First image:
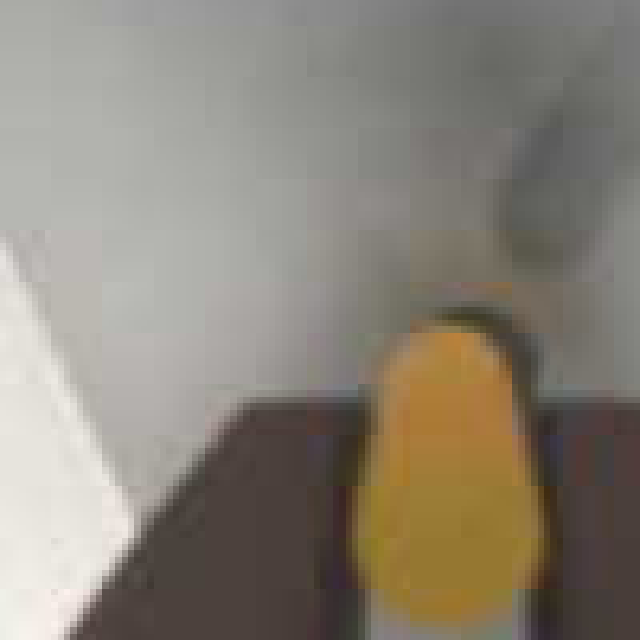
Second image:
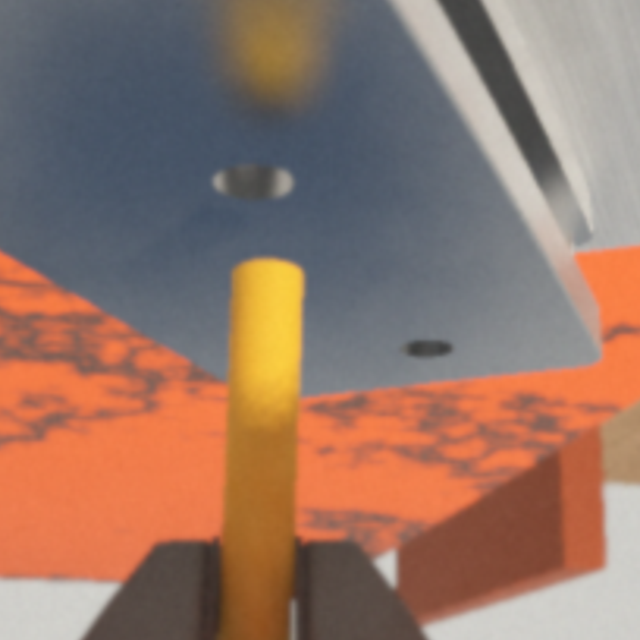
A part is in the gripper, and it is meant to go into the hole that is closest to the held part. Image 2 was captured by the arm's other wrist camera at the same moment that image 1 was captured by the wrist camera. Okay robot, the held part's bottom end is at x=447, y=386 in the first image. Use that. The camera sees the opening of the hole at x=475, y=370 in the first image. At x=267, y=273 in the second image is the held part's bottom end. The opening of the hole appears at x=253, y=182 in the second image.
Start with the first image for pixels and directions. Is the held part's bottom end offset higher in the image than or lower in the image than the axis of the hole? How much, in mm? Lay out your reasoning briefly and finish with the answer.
Tip at x=447, y=386, hole at x=475, y=370
Gap along the axis ≈ 9.8 mm
Pushed straight in, it lands at x=451, y=367
Its miss has a component of 2.7 px up in the image
Scale that way ≈ 16.21 px/mm
Offset = 2.7 / 16.21 = 0.2 mm
Final answer: Higher, 0.2 mm

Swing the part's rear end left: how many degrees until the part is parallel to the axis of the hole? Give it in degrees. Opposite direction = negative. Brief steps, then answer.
Tip at x=447, y=386
30 mm back along its center line: x=448, y=463
If it were straight, that would be at x=433, y=465
The difference has a component of 14.9 px right
At about 22.43 px/mm, that's 14.9 / 22.43 = 0.7 mm
Its rear end leans asin(0.7 / 30) = 1° that way, so its tip points left
Final answer: 1

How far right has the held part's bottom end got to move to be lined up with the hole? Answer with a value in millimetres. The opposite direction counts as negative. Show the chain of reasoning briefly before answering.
Tip at x=447, y=386, hole at x=475, y=370
Gap along the axis ≈ 9.8 mm
Pushed straight in, it lands at x=451, y=367
Its miss has a component of 24.3 px left
Scale that way ≈ 16.3 px/mm
Offset = 24.3 / 16.3 = 1.5 mm
Final answer: 1.5

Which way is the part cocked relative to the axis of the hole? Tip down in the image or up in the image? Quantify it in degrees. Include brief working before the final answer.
Tip at x=447, y=386
30 mm back along its center line: x=448, y=463
If it were straight, that would be at x=433, y=465
The difference has a component of 1.2 px up in the image
At about 22.18 px/mm, that's 1.2 / 22.18 = 0.1 mm
Its rear end leans asin(0.1 / 30) = 0° that way
Final answer: 0°
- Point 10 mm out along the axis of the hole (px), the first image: x=473, y=389
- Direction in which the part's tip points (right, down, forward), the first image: [-0.03, -0.09, 1.00]
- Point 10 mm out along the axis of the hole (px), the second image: x=252, y=274
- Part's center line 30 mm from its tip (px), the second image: x=257, y=581
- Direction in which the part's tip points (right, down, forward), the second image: [0.03, -0.98, 0.19]
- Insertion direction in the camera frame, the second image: [0.00, -0.98, 0.19]
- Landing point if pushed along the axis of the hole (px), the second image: x=268, y=183
